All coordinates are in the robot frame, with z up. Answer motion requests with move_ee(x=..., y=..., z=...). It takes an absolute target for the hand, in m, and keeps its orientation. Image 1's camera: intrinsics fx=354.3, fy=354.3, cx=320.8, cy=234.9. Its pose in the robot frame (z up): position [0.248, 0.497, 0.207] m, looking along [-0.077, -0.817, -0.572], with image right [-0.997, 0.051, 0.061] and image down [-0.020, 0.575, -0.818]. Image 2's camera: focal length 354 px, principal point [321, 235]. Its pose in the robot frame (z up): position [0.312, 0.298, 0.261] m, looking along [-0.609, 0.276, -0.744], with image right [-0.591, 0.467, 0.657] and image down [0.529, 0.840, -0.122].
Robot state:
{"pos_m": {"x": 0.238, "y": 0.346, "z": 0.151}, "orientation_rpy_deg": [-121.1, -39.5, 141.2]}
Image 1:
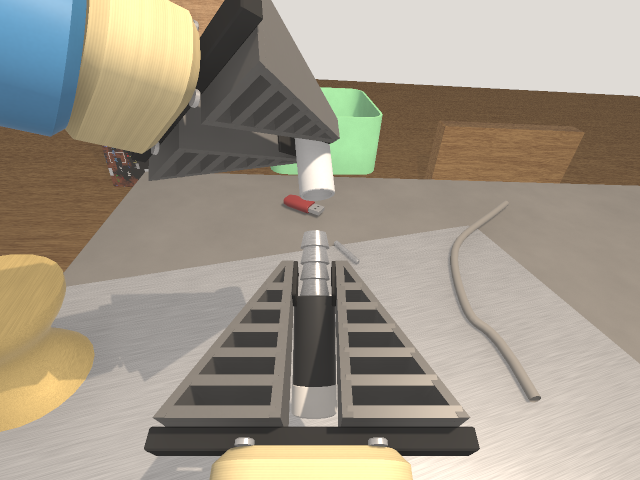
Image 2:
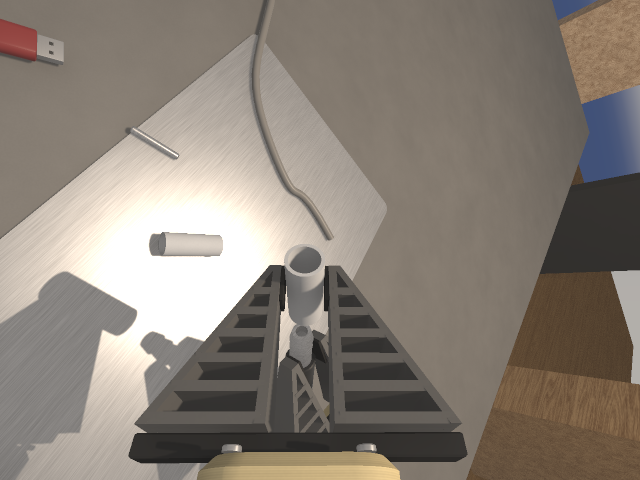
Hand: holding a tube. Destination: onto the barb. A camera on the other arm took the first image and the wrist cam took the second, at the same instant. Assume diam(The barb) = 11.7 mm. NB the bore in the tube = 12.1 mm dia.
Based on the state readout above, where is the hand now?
{"x": 0.238, "y": 0.346, "z": 0.151}

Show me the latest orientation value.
[-121.1, -39.5, 141.2]

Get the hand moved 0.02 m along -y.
move_ee(x=0.238, y=0.326, z=0.151)

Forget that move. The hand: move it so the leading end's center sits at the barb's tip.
move_ee(x=0.239, y=0.358, z=0.140)
